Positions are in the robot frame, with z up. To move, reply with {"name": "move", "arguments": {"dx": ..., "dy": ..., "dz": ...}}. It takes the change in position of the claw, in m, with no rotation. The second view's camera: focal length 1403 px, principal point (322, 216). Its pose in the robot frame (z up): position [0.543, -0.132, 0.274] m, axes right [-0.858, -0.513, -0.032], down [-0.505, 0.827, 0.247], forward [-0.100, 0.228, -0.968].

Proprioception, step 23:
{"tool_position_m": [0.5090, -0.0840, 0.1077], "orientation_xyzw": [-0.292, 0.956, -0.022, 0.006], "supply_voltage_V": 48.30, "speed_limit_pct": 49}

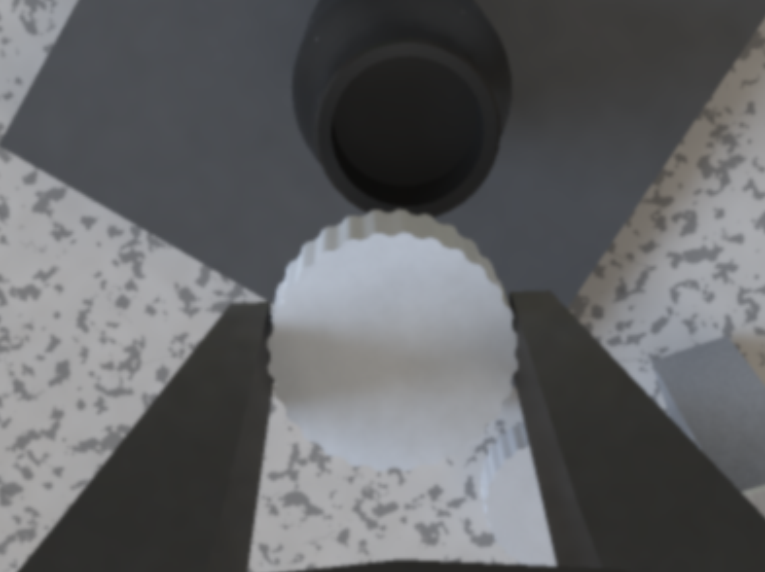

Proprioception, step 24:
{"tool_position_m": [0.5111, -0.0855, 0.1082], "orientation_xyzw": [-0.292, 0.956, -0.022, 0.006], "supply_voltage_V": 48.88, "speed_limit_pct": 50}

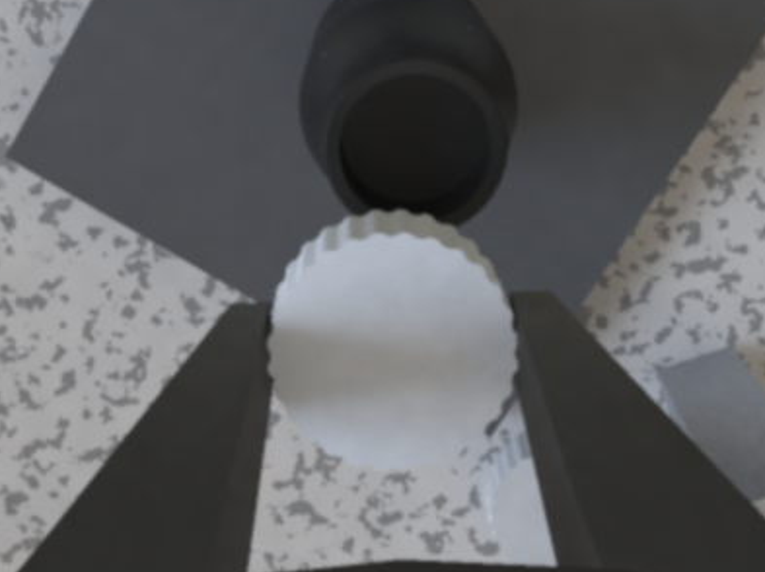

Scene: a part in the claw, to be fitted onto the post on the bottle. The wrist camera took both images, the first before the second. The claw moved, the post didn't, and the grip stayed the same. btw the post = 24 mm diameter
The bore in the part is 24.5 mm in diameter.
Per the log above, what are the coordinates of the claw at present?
[0.5111, -0.0855, 0.1082]
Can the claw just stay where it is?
{"name": "move", "arguments": {"dx": 0.0000, "dy": 0.0000, "dz": 0.0000}}
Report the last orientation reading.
[-0.292, 0.956, -0.022, 0.006]
